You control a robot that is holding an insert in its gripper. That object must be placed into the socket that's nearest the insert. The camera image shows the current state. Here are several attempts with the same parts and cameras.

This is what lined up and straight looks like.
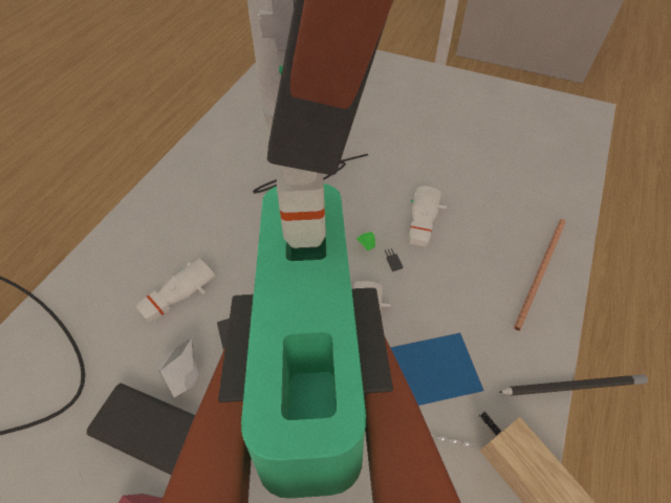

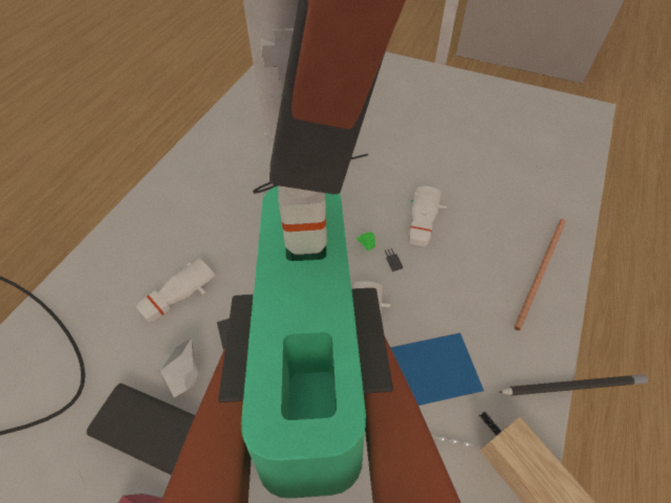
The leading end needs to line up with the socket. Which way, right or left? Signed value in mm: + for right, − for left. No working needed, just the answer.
0
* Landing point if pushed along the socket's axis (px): (306,234)
